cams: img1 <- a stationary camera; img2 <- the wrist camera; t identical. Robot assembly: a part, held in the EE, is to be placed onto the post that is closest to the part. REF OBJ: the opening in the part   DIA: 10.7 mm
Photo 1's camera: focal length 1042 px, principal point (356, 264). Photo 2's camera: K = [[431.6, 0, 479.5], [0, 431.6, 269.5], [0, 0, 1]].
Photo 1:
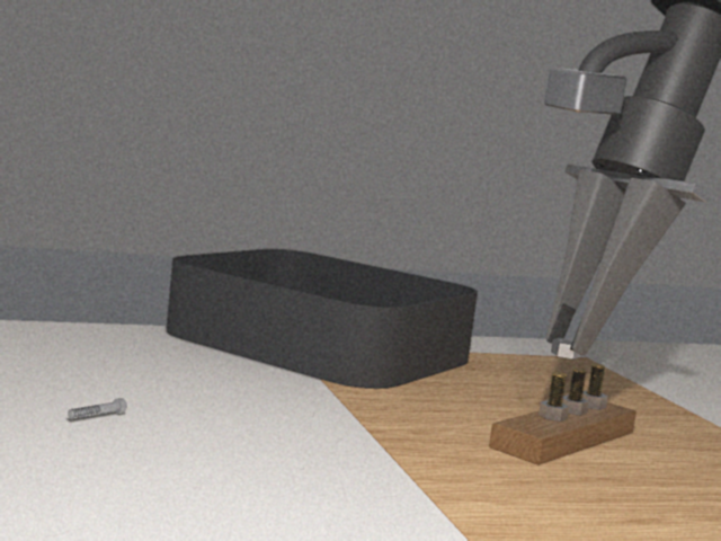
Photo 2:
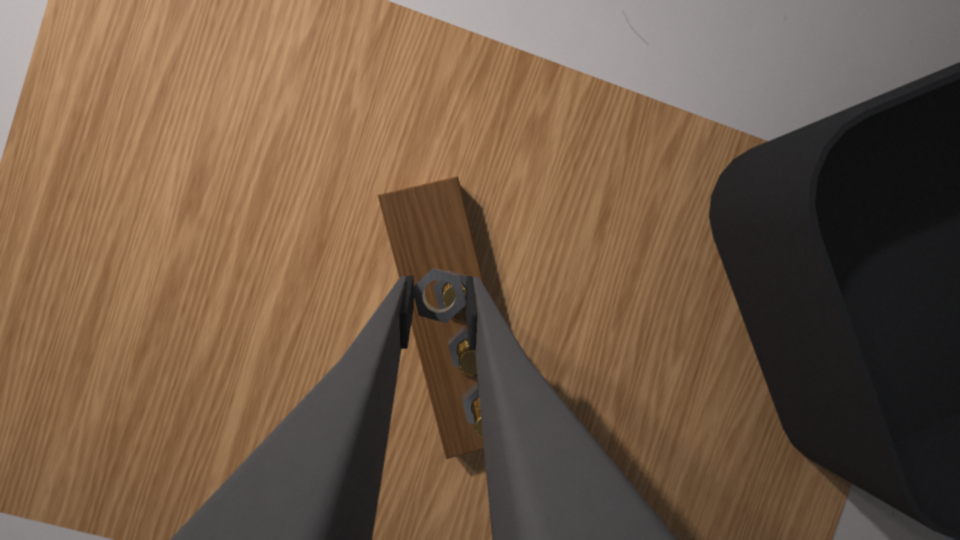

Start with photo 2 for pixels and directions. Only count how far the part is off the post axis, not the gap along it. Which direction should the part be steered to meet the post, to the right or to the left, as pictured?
It should be steered to the right.

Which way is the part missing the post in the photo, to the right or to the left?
It's missing it to the left.

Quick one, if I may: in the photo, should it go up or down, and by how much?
Down, 3 mm

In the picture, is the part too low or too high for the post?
It's too high in the picture.
